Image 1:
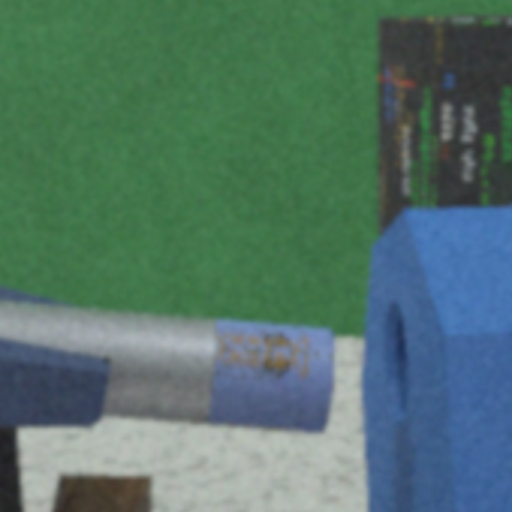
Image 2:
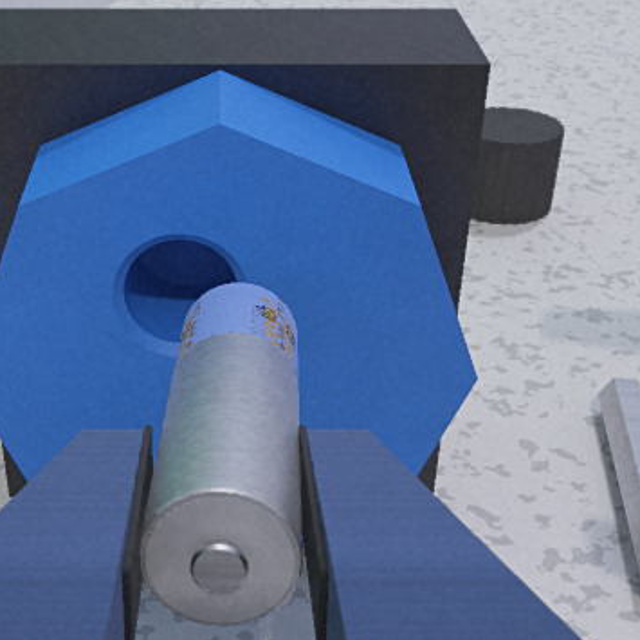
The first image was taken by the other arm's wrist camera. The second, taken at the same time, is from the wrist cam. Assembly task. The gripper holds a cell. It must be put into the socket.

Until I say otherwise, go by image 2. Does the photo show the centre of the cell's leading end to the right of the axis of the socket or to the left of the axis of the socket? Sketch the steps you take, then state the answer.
Tip at (239, 336), socket at (180, 297)
Gap along the axis ≈ 10.8 mm
Pushed straight in, it lands at (238, 296)
Its miss has a component of 58.1 px to the right
Scale that way ≈ 7.61 px/mm
Offset = 58.1 / 7.61 = 7.6 mm
Answer: right
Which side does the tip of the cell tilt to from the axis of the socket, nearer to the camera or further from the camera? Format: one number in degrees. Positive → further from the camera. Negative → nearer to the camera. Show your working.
Tip at (239, 336)
50 mm back along its center line: (219, 562)
If it were straight, that would be at (245, 614)
The difference has a component of 48.7 px nearer to the camera
At about 8.62 px/mm, that's 48.7 / 8.62 = 5.6 mm
Its rear end leans asin(5.6 / 50) = 6° that way, so its tip points further from the camera
Answer: 6
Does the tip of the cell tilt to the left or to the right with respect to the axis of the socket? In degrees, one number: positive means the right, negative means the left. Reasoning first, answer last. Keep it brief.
Tip at (239, 336)
50 mm back along its center line: (219, 562)
If it were straight, that would be at (245, 614)
The difference has a component of 27.7 px to the left
At about 11.44 px/mm, that's 27.7 / 11.44 = 2.4 mm
Its rear end leans asin(2.4 / 50) = 3° that way, so its tip points to the right
Answer: 3
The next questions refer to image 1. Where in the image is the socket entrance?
(395, 363)
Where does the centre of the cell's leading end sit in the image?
(328, 381)
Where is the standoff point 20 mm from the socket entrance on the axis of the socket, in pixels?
(255, 369)
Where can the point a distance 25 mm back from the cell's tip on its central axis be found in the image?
(143, 366)
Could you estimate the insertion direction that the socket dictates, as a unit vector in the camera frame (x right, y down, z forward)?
[0.99, -0.03, 0.11]
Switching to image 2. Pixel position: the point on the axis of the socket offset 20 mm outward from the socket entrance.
(175, 377)
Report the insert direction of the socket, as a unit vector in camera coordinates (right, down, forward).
[0.00, -0.59, 0.81]
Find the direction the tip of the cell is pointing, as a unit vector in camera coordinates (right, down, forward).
[0.05, -0.49, 0.87]
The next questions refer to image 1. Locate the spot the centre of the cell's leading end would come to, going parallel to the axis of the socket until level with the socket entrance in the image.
(406, 378)
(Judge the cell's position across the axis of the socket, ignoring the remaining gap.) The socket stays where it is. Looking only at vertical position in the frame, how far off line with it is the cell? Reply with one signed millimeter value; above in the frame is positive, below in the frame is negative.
-2.1 mm
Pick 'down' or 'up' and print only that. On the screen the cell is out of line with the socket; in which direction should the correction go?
up
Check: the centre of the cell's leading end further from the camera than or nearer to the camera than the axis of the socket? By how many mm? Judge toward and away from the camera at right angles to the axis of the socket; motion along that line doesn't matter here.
nearer, 7.3 mm
